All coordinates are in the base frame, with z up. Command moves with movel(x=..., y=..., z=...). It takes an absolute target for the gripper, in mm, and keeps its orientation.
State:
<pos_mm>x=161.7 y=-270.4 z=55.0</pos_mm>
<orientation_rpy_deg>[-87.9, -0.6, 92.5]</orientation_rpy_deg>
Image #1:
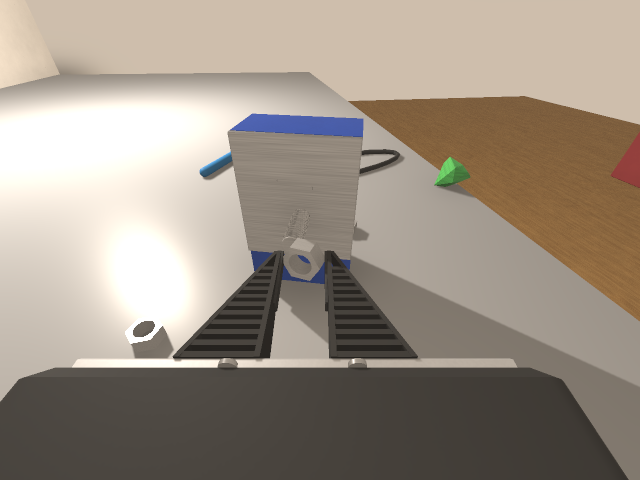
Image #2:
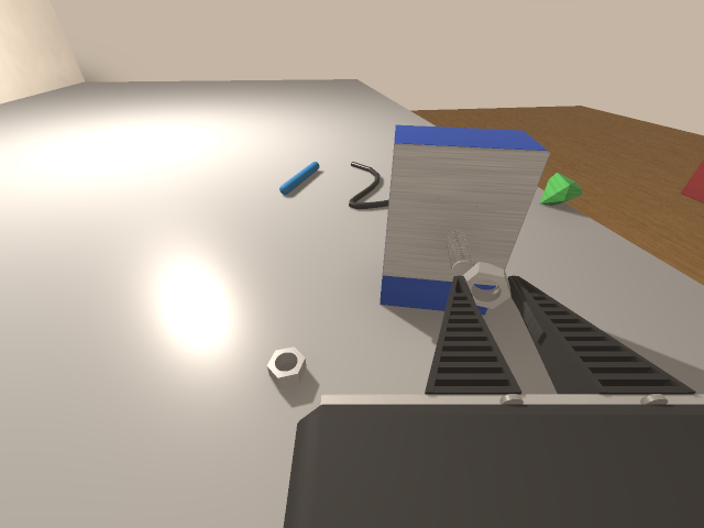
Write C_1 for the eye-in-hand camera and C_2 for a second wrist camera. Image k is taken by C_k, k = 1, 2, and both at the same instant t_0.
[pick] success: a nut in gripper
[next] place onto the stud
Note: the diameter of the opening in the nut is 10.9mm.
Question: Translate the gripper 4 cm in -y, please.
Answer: movel(x=161.7, y=-310.4, z=55.0)
